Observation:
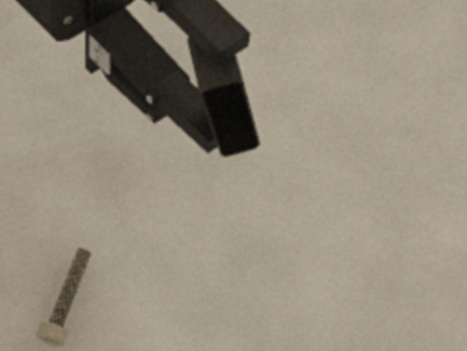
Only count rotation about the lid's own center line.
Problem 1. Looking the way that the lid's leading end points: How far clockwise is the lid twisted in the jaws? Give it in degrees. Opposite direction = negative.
16
